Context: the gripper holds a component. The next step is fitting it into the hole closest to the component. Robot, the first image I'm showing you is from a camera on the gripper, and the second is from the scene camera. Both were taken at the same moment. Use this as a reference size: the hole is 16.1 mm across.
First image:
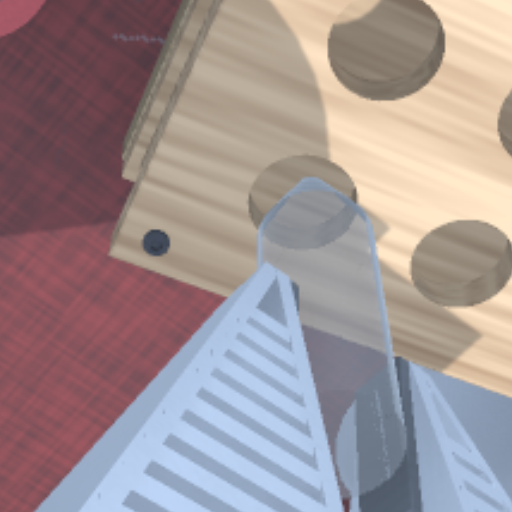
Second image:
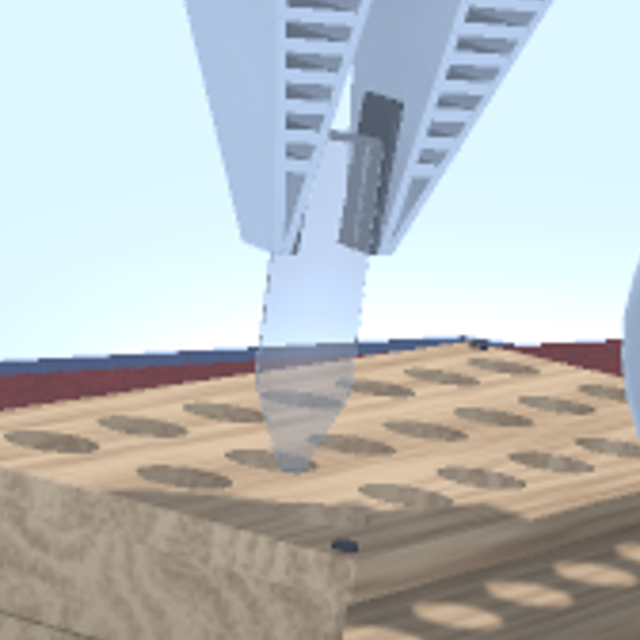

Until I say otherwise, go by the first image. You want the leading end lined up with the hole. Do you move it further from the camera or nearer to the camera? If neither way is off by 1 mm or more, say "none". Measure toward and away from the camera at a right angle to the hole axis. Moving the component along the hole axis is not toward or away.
further

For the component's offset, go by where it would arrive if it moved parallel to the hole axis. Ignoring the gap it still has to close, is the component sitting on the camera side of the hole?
Yes

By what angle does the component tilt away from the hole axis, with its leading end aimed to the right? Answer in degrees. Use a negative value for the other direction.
0.0
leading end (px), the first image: (311, 188)
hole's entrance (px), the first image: (303, 203)
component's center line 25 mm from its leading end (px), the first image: (319, 289)
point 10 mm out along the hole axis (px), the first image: (305, 239)
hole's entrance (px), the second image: (322, 514)
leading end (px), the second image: (291, 470)
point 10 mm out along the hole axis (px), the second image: (330, 454)
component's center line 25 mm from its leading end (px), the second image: (311, 317)
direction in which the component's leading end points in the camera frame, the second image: [-0.15, 0.95, 0.27]
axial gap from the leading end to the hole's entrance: 6 mm
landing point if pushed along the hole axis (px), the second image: (286, 507)
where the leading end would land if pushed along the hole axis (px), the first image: (309, 167)
